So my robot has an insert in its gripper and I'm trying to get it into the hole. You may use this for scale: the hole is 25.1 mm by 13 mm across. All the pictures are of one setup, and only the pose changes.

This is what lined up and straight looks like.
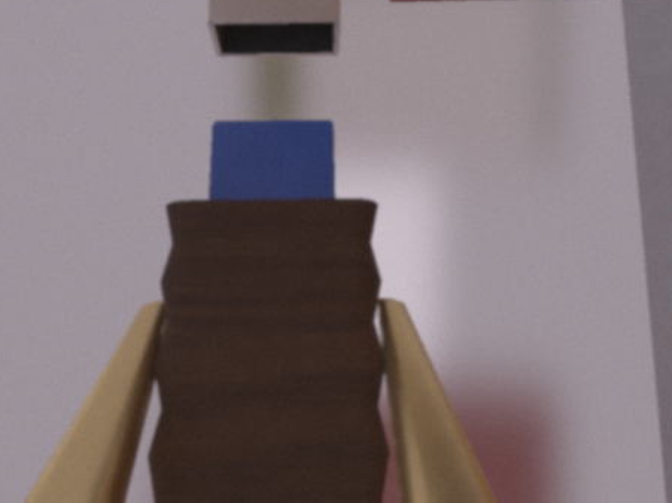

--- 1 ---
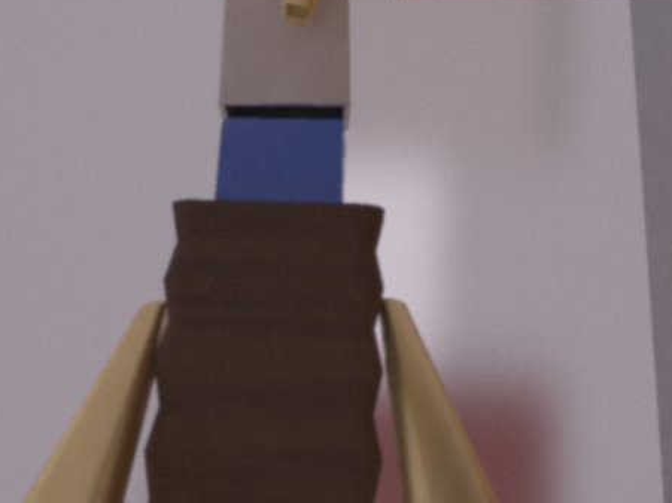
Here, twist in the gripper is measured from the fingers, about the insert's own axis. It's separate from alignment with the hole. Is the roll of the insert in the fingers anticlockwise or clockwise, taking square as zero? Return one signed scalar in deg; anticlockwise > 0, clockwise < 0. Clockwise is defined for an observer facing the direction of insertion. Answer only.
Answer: 4
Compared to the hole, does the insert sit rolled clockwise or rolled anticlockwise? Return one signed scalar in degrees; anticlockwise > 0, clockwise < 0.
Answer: 3

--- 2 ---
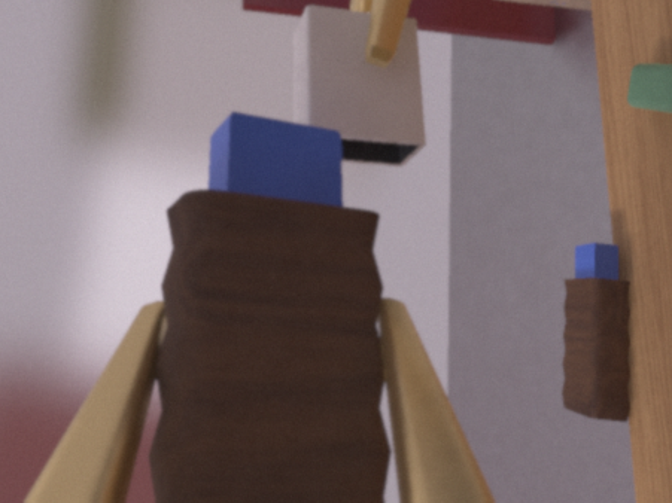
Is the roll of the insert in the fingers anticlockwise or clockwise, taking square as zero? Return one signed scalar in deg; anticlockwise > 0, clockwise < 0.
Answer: -26
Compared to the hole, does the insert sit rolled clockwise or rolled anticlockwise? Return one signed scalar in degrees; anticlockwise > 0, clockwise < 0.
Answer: -11
